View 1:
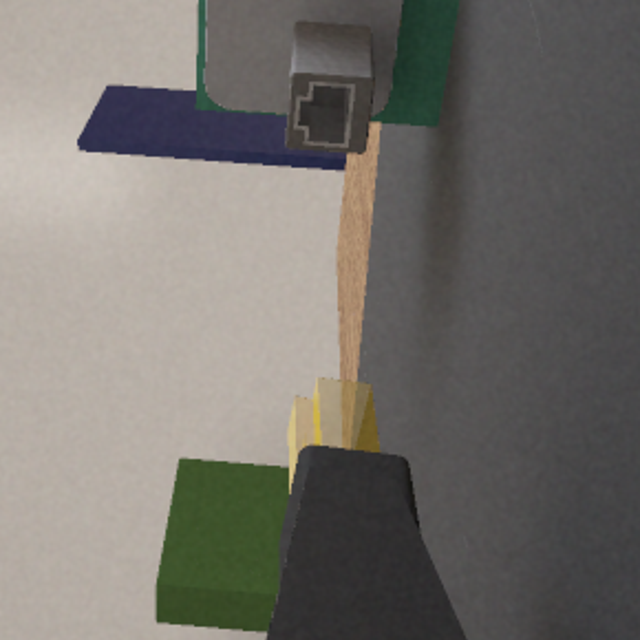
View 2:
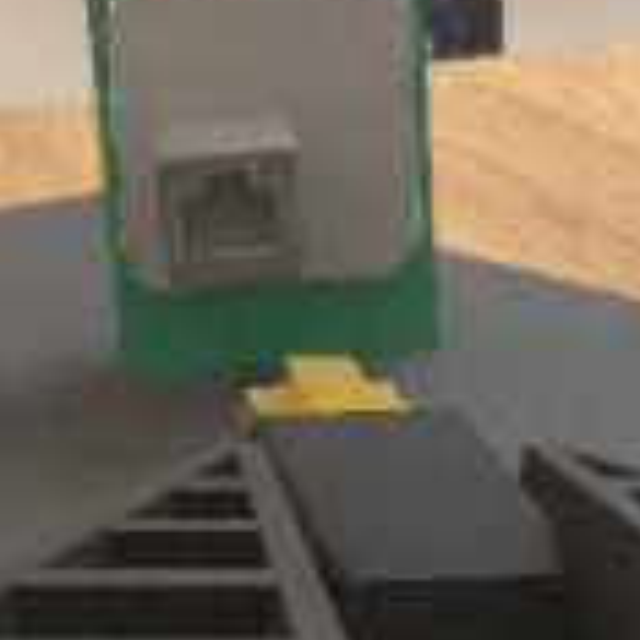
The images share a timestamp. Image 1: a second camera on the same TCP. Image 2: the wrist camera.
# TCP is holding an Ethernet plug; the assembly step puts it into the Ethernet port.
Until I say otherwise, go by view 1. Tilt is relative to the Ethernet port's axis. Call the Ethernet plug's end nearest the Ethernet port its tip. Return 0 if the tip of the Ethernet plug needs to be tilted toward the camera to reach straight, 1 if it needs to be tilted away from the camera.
0
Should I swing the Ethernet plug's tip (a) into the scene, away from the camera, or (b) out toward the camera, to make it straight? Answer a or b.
b
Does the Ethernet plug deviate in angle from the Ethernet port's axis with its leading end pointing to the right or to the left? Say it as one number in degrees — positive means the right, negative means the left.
-3
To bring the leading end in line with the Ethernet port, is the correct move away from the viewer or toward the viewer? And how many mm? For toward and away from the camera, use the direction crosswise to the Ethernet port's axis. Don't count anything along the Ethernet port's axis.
Away, 3.2 mm
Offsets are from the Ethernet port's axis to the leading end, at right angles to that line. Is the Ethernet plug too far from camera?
No
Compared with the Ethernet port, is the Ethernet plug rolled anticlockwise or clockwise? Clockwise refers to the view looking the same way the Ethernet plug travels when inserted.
Clockwise
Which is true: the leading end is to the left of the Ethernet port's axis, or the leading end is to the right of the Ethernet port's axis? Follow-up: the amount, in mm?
Right, 1.0 mm
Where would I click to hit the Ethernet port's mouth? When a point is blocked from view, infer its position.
[329, 115]
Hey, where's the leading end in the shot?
[335, 416]
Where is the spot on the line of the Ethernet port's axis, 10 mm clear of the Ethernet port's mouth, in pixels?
[329, 140]
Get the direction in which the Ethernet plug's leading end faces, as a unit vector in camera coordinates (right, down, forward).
[0.03, -0.49, 0.87]
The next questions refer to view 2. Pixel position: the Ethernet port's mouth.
[231, 219]
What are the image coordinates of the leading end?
[316, 425]
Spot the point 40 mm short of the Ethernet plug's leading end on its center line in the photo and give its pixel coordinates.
[435, 626]
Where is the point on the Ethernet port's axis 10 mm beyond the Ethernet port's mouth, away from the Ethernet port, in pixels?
[234, 236]
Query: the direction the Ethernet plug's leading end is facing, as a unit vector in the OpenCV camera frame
[-0.10, -0.36, 0.93]
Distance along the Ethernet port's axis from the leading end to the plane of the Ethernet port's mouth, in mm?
85.4 mm
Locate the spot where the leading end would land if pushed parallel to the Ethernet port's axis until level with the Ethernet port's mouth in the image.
[259, 222]
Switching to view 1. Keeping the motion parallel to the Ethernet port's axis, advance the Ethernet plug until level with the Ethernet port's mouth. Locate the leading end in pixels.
[334, 99]
